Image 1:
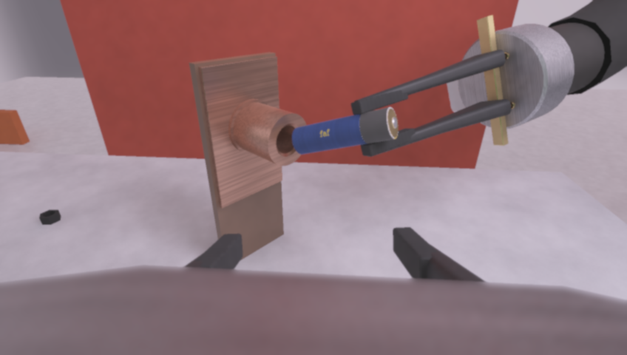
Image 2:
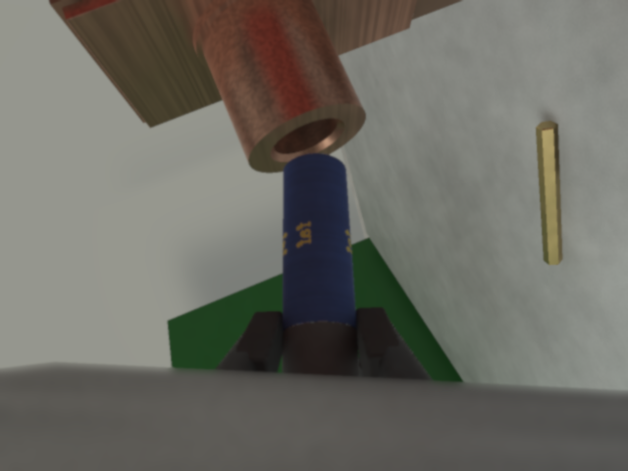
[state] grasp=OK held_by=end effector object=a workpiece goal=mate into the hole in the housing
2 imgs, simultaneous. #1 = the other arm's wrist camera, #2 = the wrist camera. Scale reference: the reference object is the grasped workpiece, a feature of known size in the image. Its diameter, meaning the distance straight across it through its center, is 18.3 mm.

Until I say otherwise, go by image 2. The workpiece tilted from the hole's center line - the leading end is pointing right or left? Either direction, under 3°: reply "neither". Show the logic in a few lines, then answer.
Leading end at (314, 171)
50 mm back along its center line: (319, 340)
If it were straight, that would be at (386, 334)
The difference has a component of 59.7 px left
At about 3.91 px/mm, that's 59.7 / 3.91 = 15.3 mm
Its back end leans asin(15.3 / 50) = 18° that way, so its leading end points right
Answer: right
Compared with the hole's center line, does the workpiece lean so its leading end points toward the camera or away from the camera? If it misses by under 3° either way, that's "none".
away
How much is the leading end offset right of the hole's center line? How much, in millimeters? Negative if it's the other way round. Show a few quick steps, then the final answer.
Leading end at (314, 171), hole at (307, 141)
Gap along the axis ≈ 9.8 mm
Pushed straight in, it lands at (301, 142)
Its miss has a component of 6.1 px left
Scale that way ≈ 3.41 px/mm
Offset = 6.1 / 3.41 = 1.8 mm
Answer: -1.8
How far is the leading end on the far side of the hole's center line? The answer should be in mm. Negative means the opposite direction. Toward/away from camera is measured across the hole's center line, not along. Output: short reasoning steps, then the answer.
Image 2: leading end at (314, 171), hole at (307, 141)
Image 1: leading end at (299, 141), hole at (288, 140)
Let g be the gap along the axis, d the offset away from image 2's camera, and s the offset to the right in image 2
s ≈ -1.8 mm
In image 2 it looks 8.7 mm out along the axis: 0.93 g + 0.38 d = 8.7
In image 1 it looks 7.0 mm out along the axis: 0.73 g - 0.54 d + 0.42 s = 7.0
Solving: g = 9.8 mm, d = -1.1 mm
Answer: -1.1
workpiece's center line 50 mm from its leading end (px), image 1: (368, 127)
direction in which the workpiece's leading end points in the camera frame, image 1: [-0.84, 0.09, 0.54]
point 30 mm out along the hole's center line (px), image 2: (348, 232)
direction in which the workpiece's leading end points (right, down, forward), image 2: [-0.02, -0.88, 0.47]
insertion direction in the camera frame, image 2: [-0.38, -0.90, 0.21]
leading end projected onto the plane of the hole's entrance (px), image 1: (289, 137)
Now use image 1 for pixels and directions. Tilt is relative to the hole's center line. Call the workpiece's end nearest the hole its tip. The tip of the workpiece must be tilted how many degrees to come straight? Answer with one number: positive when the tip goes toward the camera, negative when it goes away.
-4°
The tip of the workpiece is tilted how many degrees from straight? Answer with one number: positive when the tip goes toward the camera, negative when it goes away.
+4°
